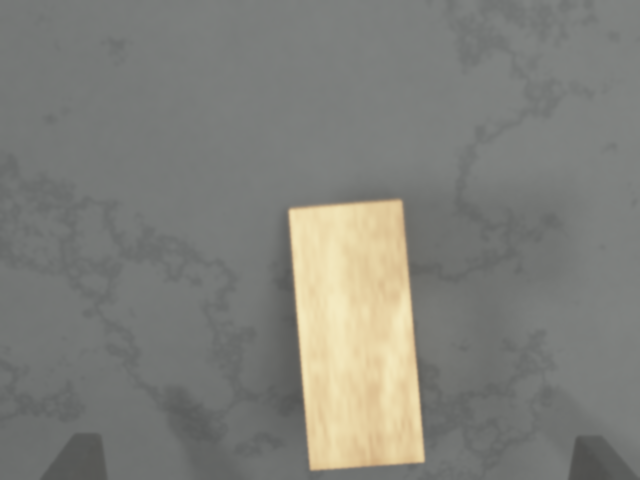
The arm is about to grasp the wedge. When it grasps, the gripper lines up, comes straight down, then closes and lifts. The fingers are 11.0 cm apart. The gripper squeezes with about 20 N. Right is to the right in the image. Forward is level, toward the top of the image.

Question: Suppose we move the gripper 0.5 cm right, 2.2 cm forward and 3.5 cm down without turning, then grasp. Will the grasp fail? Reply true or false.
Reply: false

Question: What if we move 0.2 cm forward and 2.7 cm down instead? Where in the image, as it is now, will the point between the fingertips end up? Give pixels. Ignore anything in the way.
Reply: [334, 386]

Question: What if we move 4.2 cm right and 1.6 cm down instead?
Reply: [490, 416]

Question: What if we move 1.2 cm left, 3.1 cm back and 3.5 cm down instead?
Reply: [297, 462]
